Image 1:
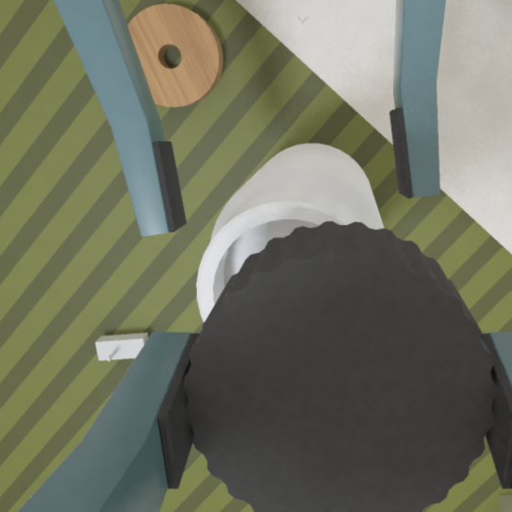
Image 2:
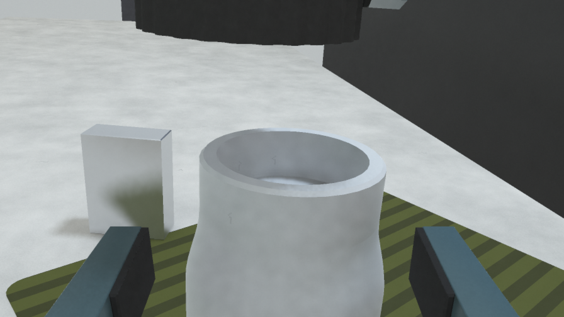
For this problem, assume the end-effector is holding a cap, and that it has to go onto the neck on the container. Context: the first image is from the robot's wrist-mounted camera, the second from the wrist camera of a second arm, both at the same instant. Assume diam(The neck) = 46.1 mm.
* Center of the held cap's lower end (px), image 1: (340, 346)
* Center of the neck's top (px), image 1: (290, 295)
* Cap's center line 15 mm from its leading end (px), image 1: (340, 382)
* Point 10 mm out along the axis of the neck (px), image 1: (286, 309)
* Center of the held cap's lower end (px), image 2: (249, 30)
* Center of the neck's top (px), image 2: (293, 154)
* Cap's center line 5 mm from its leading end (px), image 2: (250, 7)
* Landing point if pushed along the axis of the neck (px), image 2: (245, 148)
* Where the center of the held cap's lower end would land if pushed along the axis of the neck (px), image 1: (340, 297)
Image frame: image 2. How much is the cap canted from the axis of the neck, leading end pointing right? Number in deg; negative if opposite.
0.0
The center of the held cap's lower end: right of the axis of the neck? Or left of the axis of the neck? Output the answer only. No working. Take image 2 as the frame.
Left
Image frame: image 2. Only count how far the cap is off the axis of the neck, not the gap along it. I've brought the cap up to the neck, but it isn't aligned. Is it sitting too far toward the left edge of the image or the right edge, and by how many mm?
The left edge, 11.9 mm
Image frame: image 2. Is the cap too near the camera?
No
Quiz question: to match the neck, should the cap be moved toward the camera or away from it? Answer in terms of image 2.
Toward it
